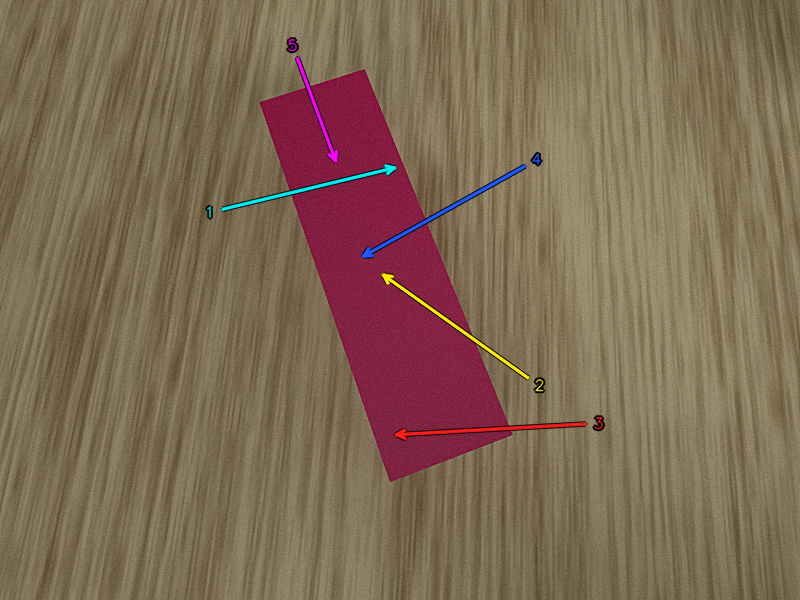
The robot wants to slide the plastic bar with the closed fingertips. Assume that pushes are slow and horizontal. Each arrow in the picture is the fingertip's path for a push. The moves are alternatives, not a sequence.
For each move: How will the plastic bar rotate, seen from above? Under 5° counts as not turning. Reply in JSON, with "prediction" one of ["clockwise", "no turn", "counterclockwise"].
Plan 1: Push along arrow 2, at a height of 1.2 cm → {"prediction": "clockwise"}
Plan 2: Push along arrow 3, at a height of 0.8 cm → {"prediction": "clockwise"}
